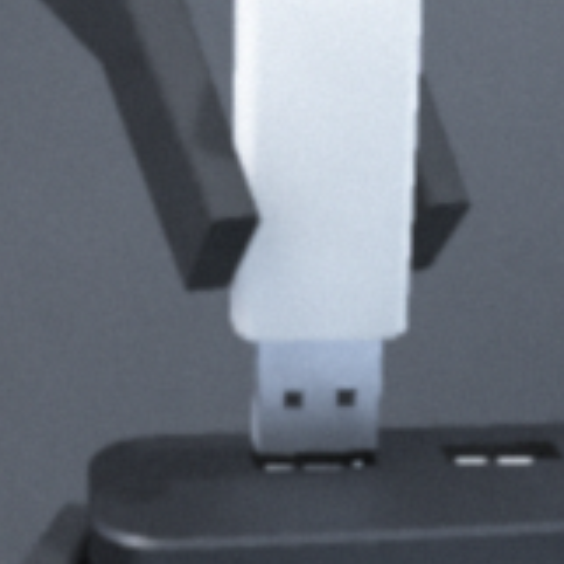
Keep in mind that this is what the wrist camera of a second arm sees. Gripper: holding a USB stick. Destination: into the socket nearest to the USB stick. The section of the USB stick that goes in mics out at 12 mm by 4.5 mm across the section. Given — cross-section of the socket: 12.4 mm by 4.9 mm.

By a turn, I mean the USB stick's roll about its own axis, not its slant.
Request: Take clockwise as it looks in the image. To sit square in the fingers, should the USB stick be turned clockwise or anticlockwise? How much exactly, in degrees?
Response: 16° anticlockwise

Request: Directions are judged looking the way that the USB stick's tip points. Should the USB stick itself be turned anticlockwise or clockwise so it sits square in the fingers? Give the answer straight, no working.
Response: anticlockwise

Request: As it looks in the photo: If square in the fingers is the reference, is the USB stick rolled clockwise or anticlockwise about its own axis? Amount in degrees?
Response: 16° clockwise
